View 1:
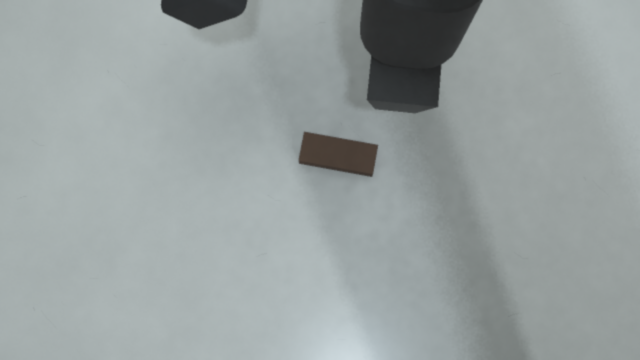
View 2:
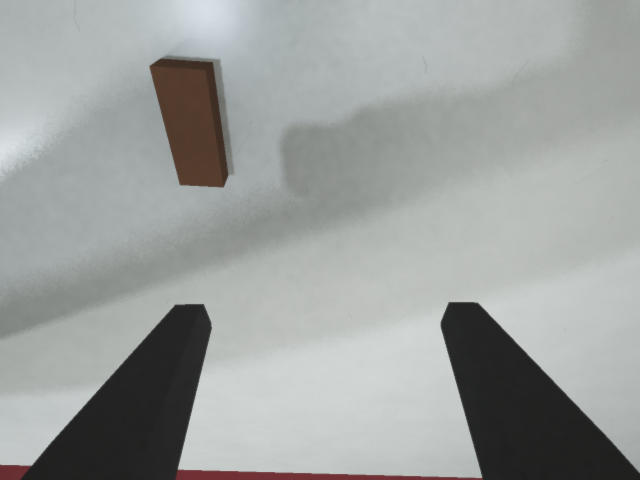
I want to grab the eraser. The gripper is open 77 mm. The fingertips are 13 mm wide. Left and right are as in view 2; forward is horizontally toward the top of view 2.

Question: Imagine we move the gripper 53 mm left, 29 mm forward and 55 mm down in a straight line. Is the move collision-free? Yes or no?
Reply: Yes
